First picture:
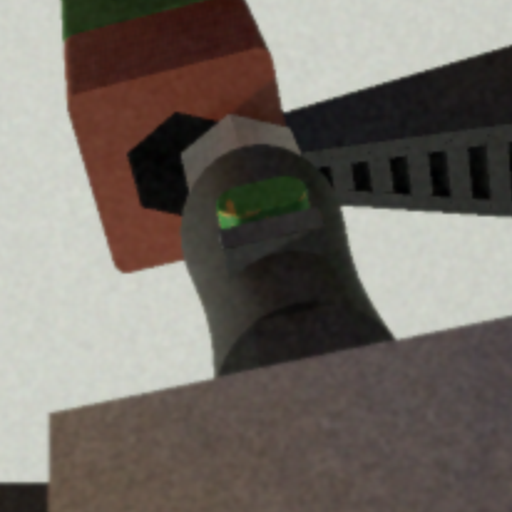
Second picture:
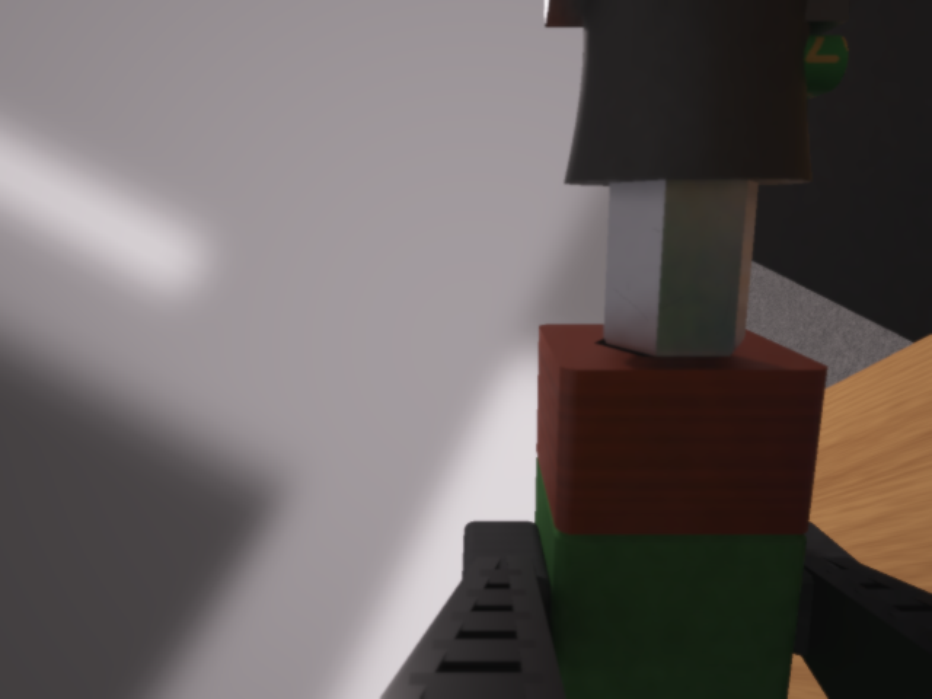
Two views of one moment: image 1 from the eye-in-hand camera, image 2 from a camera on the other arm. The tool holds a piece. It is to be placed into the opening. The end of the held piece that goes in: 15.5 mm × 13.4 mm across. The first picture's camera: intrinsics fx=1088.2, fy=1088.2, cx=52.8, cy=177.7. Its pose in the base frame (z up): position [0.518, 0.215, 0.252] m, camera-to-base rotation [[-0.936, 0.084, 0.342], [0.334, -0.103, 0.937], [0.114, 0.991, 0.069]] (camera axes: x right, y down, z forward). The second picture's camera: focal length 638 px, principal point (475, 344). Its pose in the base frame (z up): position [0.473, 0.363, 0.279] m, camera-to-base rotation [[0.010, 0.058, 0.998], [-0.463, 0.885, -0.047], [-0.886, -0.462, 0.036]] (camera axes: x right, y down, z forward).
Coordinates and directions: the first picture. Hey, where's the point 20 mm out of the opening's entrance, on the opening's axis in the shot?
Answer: (211, 258)

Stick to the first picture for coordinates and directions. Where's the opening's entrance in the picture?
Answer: (189, 167)

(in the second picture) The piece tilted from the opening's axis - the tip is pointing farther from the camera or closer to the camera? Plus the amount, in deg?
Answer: closer, 1 degree

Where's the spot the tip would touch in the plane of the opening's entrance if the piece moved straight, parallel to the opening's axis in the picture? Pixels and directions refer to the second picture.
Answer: (673, 354)

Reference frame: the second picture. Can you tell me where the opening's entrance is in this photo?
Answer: (662, 343)

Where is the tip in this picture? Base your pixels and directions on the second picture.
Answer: (673, 343)

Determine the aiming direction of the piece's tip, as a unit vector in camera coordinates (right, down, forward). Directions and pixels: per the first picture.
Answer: [-0.01, -0.51, 0.86]

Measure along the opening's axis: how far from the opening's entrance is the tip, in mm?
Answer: 1.3 mm

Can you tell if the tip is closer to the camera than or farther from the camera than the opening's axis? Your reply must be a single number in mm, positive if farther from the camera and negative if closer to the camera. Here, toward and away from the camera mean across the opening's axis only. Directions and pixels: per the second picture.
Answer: -6.0

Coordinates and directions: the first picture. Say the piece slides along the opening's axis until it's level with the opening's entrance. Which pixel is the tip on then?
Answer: (238, 159)

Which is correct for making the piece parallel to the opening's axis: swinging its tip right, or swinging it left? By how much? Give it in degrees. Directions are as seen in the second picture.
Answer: 0 degrees

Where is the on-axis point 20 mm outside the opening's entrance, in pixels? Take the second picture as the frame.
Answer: (673, 170)

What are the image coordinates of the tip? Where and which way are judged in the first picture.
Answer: (239, 164)

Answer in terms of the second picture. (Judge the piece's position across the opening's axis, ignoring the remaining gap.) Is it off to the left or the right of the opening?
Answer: right

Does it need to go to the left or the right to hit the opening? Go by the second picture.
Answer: left

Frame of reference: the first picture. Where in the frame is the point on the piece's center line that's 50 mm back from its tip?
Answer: (331, 459)

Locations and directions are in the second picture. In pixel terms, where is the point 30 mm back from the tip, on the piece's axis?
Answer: (692, 50)
